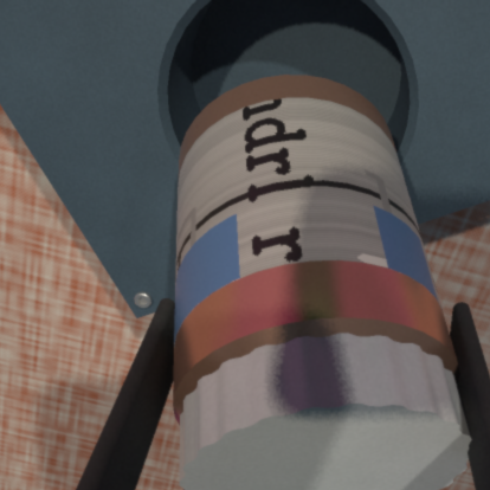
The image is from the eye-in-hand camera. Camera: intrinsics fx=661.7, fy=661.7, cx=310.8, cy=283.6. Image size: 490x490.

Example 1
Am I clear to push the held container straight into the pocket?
No. Tilt the held container's back end 13.0° left and 17.8° to the near side, pivoting on its leading end. Move the held container 10 mm to the near side. Then guide it straight in.
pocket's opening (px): (287, 109)
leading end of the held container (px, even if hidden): (287, 162)
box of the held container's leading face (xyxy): [188, 77, 383, 230]
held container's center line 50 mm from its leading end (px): (309, 330)
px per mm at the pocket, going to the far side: 4.0
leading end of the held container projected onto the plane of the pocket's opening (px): (289, 150)
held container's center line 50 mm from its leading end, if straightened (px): (266, 262)
